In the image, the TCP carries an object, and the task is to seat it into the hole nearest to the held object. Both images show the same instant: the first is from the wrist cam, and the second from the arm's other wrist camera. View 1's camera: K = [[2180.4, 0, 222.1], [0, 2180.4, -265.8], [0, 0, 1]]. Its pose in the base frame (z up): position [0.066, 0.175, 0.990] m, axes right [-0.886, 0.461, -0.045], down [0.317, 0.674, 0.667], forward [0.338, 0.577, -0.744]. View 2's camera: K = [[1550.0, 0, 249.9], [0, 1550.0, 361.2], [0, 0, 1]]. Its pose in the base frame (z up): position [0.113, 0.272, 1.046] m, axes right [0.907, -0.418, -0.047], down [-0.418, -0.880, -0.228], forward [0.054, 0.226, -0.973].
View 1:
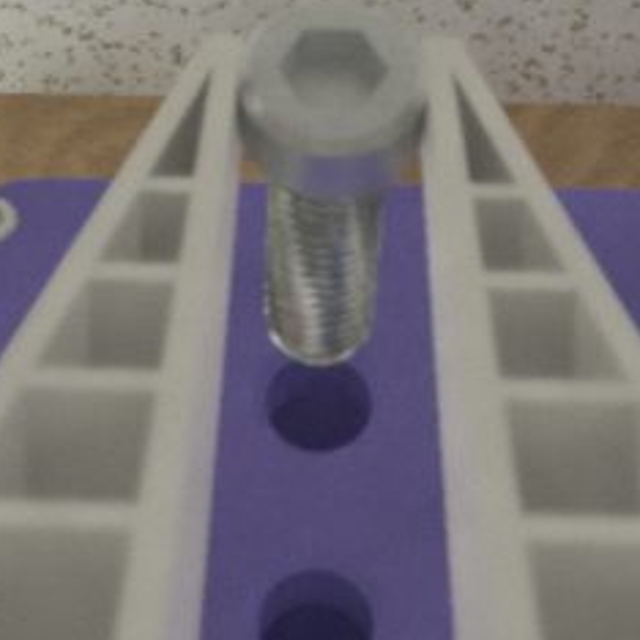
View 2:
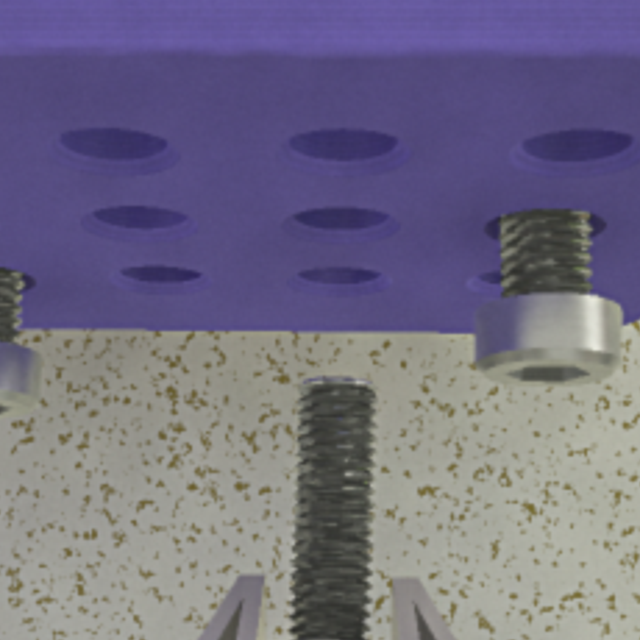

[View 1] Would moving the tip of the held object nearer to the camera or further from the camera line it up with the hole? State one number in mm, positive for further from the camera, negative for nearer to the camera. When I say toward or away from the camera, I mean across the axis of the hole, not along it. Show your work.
View 1: tip at (318, 319), hole at (318, 395)
View 2: tip at (338, 386), hole at (339, 282)
Let g be the gap along the axis, d the offset away from view 1's camera, and s the offset to the right in view 1
s ≈ 0.0 mm
In view 1 it looks 5.4 mm out along the axis: 0.52 g + 0.85 d = 5.4
In view 2 it looks 10.0 mm out along the axis: 0.96 g + 0.28 d = 10.0
Solving: g = 10.4 mm, d = 0.0 mm
=> 0.0

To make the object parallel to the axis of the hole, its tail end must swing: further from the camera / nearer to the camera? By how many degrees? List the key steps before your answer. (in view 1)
If it were straight, the object would be seen about 33° from end-on
It's seen about 30° from end-on
Its tail end leans 33 - 30 = 3° nearer to the camera, so its tip points further from the camera
=> Further, 3°

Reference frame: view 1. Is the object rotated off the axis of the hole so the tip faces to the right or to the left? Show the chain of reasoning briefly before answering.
Tip at (318, 319)
30 mm back along its center line: (332, 73)
If it were straight, that would be at (320, 55)
The difference has a component of 12.5 px to the right
At about 15.61 px/mm, that's 12.5 / 15.61 = 0.8 mm
Its tail end leans asin(0.8 / 30) = 2° that way, so its tip points to the left
=> Left
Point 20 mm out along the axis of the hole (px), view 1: (319, 242)
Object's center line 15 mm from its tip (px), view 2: (332, 540)
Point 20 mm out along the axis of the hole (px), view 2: (337, 484)
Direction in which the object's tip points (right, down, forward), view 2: [0.05, -0.96, 0.27]
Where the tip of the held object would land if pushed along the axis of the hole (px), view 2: (339, 282)
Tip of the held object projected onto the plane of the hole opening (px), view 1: (318, 396)

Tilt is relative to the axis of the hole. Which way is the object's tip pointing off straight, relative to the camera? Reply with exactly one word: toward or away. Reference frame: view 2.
away

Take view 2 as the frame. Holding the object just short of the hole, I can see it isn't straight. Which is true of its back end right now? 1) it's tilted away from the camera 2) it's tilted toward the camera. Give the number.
2
